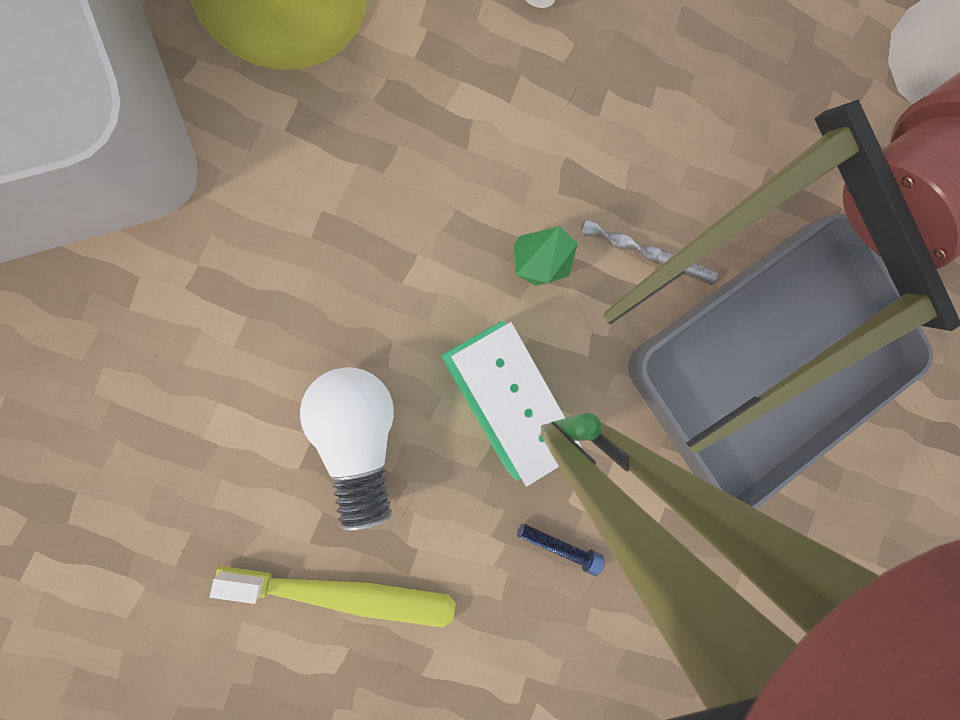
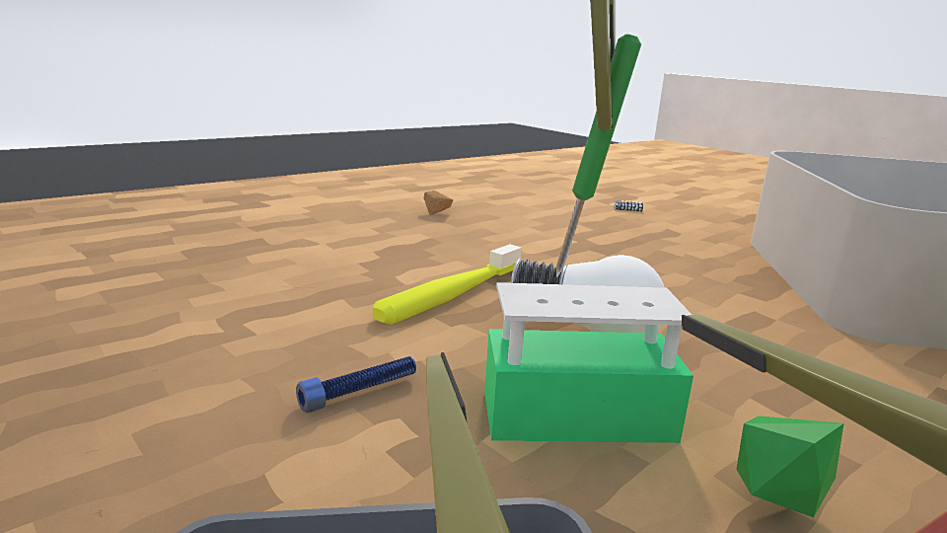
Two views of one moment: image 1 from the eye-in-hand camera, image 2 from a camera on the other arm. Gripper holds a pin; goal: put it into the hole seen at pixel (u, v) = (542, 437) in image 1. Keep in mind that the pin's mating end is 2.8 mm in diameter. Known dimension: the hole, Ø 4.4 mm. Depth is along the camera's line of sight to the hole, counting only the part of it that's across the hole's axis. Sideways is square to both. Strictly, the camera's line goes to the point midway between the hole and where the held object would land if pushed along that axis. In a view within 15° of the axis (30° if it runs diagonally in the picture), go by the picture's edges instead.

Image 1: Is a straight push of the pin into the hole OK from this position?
Not yet. Swing the pin's back end 6 degrees down in the image and 9 degrees away from the camera, pivoting on its tip. Move the pin 0.14 cm down in the image and 0.44 cm away from the camera. Then push it straight in.
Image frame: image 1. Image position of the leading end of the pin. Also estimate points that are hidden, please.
(541, 433)
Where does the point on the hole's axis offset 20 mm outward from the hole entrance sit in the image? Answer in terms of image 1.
(554, 445)
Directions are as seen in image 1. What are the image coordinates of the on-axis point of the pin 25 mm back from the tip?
(551, 431)
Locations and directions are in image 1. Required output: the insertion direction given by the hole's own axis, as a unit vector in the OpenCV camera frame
[-0.14, -0.01, 0.99]
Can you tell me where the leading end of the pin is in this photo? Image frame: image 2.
(557, 276)
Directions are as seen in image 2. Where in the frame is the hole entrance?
(542, 301)
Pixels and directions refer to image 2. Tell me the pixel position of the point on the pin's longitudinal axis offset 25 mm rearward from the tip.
(577, 211)
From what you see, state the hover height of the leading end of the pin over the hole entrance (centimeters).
0.94
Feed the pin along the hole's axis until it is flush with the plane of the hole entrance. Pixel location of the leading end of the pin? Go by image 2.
(554, 300)
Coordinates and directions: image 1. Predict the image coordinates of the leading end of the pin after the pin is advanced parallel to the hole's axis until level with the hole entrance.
(536, 430)
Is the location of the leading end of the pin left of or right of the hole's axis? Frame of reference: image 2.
right
